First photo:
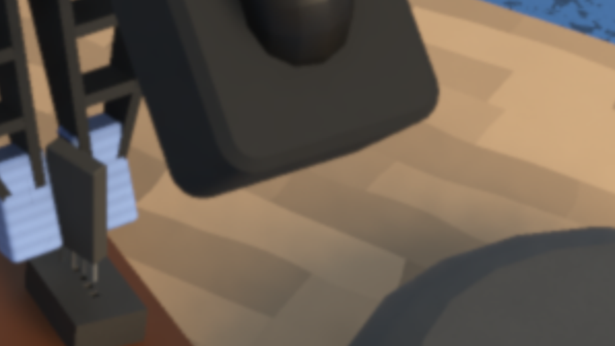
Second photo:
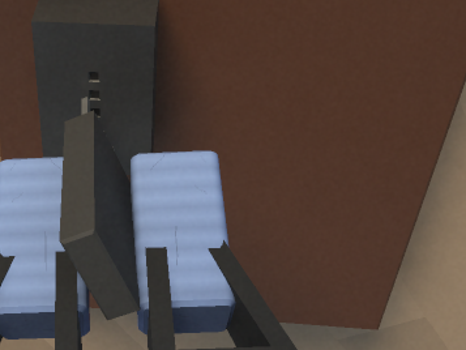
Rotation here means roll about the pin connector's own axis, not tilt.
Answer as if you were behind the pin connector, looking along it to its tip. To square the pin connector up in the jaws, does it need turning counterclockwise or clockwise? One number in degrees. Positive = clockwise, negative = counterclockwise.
+21
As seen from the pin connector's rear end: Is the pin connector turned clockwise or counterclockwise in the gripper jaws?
Counterclockwise
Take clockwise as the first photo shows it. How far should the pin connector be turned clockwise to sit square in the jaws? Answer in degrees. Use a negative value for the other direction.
+21
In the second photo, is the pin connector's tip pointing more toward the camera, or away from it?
Away
